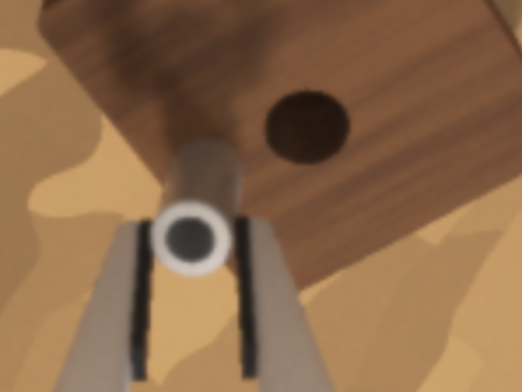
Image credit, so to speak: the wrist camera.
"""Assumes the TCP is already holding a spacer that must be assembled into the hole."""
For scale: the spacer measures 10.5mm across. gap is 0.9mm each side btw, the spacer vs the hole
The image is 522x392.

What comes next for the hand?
Tilt the spacer's rear end 5 degrees right and 10 degrees to the far side, pivoting on its tip. Move the spacer 15 mm right and 5 mm to the near side. Then push it straight in.

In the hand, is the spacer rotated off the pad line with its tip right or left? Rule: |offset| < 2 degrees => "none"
Right

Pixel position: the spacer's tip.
(207, 171)

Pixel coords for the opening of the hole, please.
(307, 128)

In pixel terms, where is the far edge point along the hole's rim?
(309, 164)

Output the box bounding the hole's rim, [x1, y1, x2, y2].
[264, 90, 349, 164]

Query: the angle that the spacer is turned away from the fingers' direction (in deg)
8

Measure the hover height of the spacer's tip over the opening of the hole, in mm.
2

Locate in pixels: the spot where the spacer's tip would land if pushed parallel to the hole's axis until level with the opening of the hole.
(206, 166)
